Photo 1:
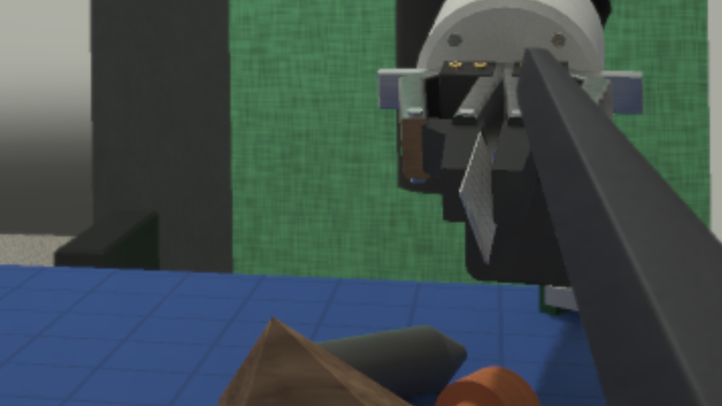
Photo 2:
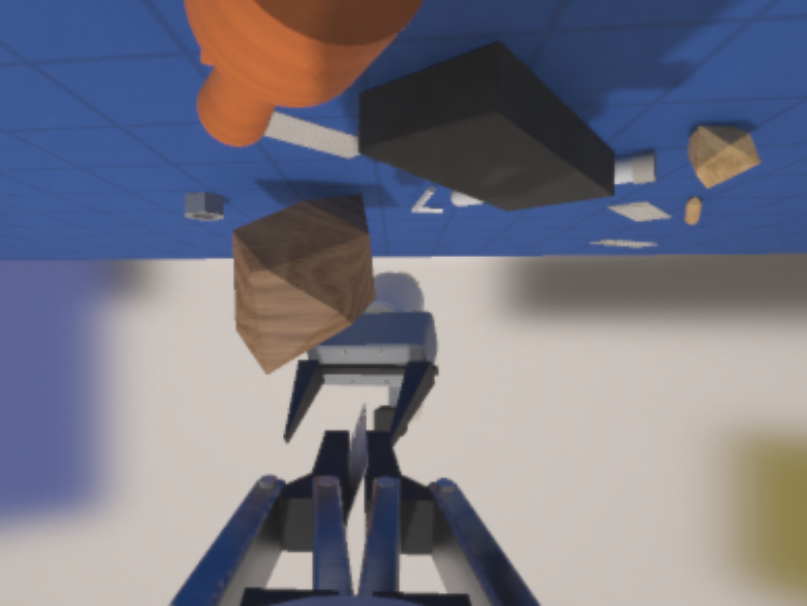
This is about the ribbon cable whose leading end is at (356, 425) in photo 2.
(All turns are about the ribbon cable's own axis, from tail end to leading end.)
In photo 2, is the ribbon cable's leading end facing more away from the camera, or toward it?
Away
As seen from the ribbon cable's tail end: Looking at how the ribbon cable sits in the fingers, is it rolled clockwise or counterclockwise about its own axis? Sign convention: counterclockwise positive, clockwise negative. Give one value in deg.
-18.2
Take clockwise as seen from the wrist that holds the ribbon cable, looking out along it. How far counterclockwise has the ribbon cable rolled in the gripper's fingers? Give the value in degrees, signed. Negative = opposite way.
-18.2
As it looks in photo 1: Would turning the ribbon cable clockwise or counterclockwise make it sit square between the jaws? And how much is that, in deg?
18.2° clockwise
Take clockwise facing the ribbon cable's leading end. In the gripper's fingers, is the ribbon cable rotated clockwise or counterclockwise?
Counterclockwise
